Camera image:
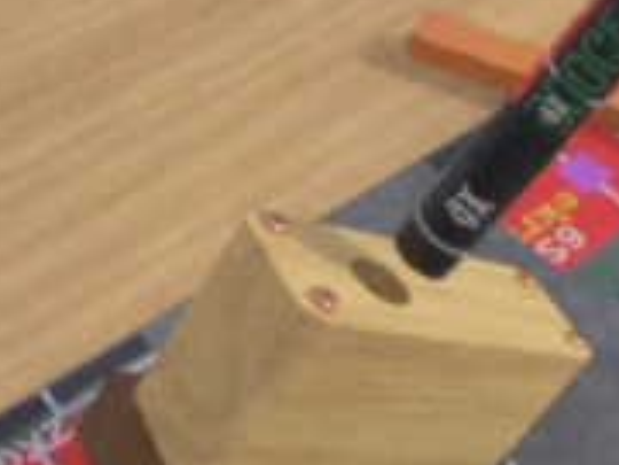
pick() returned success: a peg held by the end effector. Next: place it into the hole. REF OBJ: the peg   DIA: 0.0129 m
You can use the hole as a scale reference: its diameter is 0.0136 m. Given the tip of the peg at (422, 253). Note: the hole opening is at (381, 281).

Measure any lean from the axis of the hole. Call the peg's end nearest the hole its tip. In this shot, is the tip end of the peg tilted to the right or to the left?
It's tilted to the left.
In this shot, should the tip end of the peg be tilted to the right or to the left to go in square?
It should be tilted to the right.
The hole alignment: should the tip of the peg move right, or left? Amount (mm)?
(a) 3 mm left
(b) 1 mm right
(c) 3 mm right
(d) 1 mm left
a
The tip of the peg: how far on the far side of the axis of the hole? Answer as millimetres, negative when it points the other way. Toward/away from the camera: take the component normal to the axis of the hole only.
1
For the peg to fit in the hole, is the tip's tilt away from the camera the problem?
Yes
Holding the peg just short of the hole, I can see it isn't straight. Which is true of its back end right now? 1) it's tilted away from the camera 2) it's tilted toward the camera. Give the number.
2
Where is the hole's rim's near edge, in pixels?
(372, 293)
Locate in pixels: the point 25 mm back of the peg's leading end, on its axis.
(500, 163)
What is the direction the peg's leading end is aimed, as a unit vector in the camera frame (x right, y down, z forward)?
[-0.58, 0.59, 0.56]
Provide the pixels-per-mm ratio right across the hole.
5.2
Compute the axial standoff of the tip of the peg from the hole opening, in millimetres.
9
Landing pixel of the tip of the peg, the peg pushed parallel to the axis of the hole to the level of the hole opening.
(396, 289)
